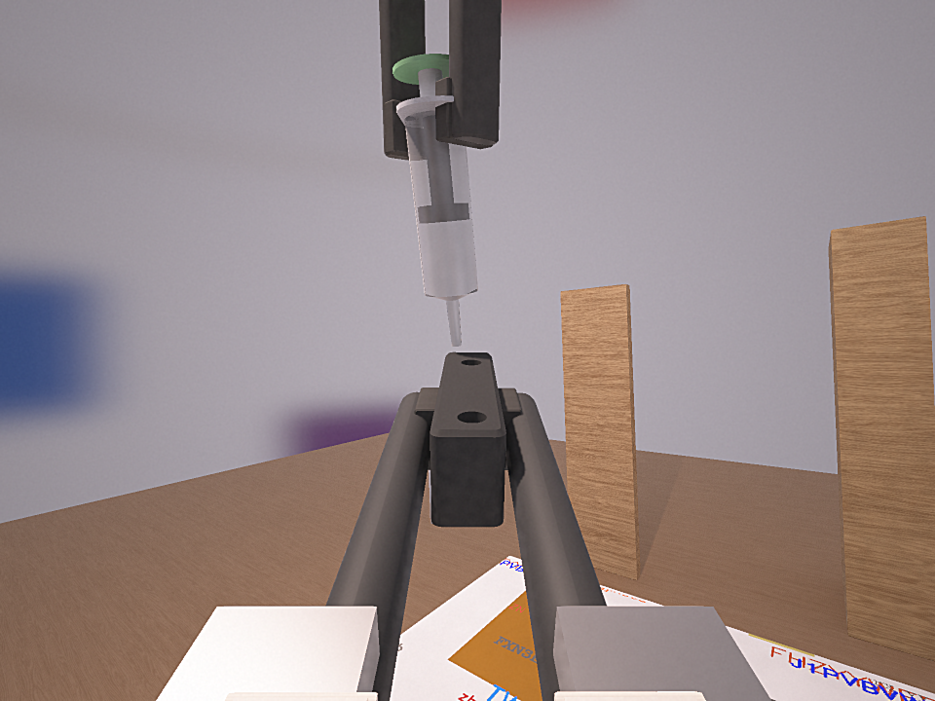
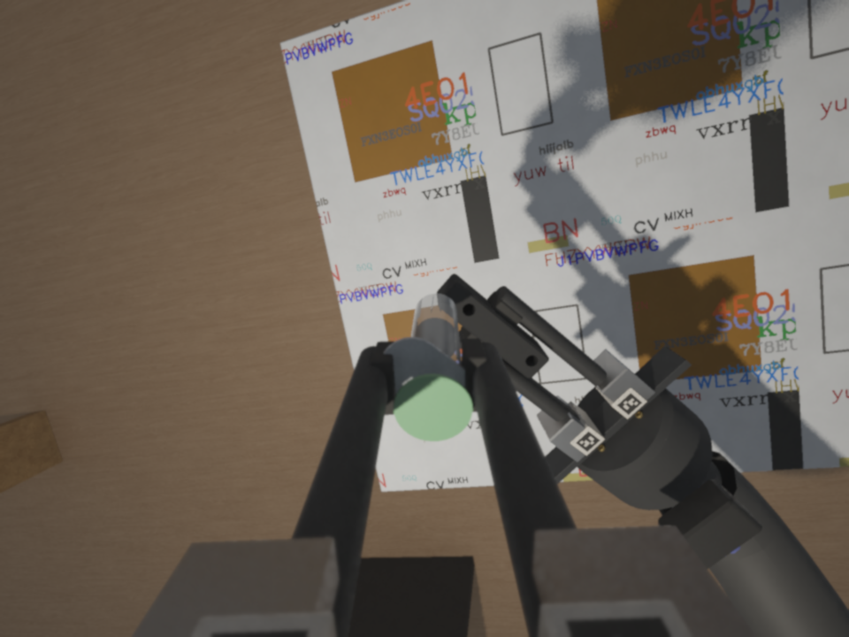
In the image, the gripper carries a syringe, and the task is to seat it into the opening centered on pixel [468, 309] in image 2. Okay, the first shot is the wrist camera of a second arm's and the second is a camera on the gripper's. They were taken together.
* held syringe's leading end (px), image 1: [456, 345]
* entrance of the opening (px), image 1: [471, 362]
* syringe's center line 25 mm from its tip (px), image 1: [450, 285]
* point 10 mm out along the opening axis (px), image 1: [471, 336]
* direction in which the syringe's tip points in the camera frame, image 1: [0.08, 0.96, 0.25]
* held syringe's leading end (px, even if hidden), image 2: [436, 297]
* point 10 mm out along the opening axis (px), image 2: [470, 315]
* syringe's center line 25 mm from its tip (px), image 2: [435, 315]
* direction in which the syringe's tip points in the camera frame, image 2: [0.03, -0.39, 0.92]
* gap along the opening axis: 1.8 mm
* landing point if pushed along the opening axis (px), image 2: [436, 296]
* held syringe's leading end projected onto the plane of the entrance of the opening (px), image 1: [456, 349]
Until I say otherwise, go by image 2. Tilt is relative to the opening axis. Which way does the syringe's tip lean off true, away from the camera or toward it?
Toward
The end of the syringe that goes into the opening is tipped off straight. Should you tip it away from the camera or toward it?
away
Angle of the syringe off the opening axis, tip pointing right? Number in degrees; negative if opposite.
4
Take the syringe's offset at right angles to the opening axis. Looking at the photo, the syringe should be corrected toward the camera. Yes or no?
No
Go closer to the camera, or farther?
Farther.
